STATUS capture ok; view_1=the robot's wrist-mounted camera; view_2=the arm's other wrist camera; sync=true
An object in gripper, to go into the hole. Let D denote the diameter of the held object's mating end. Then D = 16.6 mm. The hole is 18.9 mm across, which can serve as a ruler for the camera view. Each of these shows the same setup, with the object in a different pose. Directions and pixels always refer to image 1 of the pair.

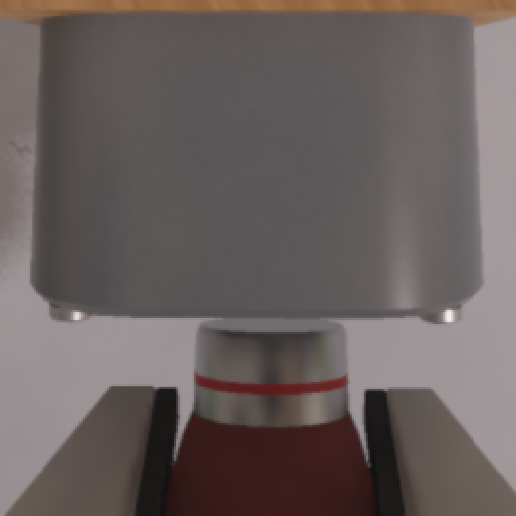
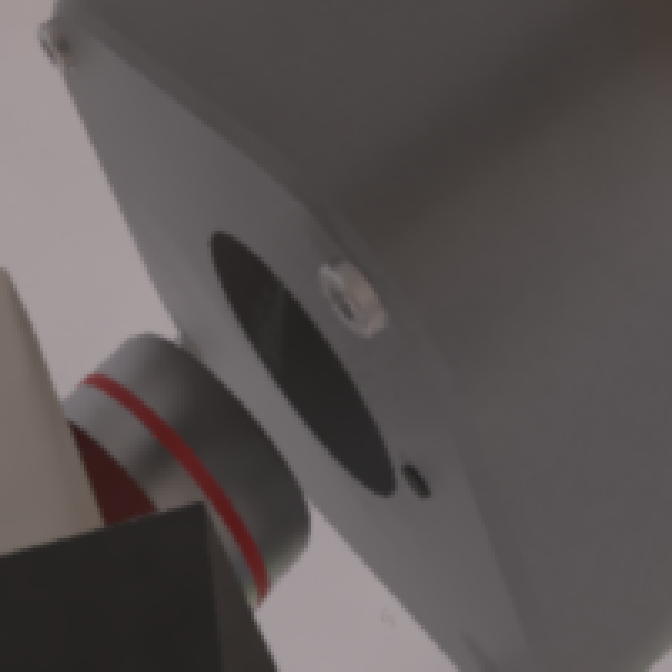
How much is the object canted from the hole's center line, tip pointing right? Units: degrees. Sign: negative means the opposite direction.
0

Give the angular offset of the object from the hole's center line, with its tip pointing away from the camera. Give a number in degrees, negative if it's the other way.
12
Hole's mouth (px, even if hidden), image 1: [246, 265]

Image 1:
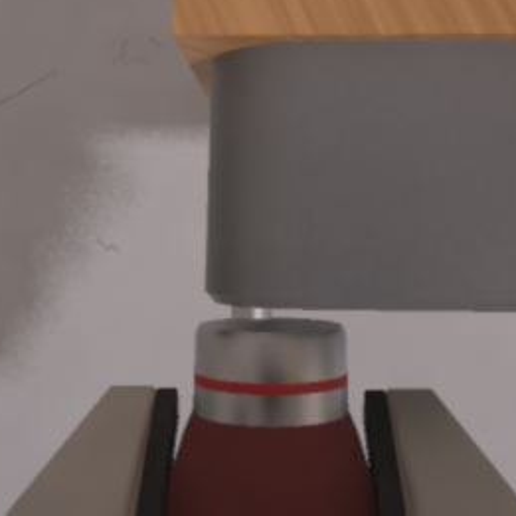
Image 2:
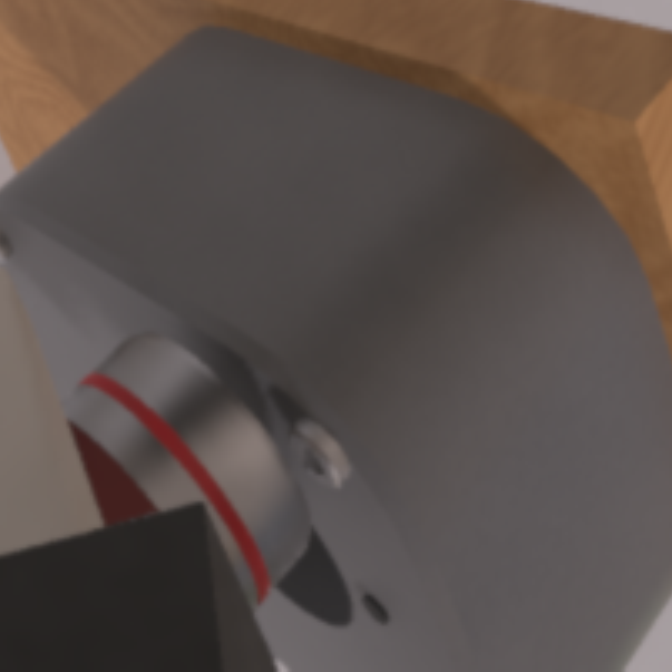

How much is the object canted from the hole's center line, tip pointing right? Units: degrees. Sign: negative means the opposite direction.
0

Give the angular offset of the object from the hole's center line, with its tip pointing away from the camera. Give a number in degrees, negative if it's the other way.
0
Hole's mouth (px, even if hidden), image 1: [388, 297]

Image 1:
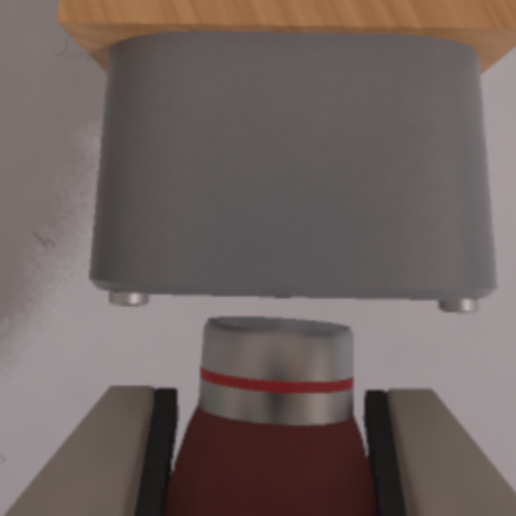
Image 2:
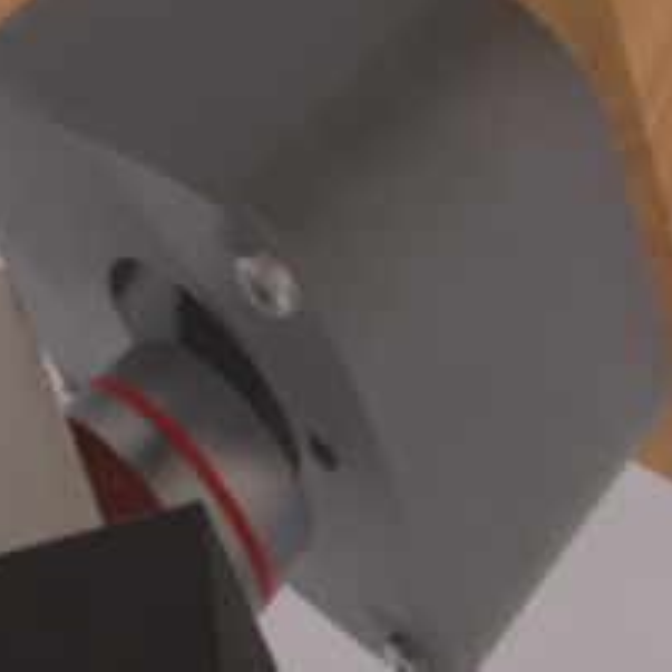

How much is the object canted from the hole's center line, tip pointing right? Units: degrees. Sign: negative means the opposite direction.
2

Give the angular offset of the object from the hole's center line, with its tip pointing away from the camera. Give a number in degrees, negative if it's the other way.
1
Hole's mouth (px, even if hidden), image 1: [279, 287]
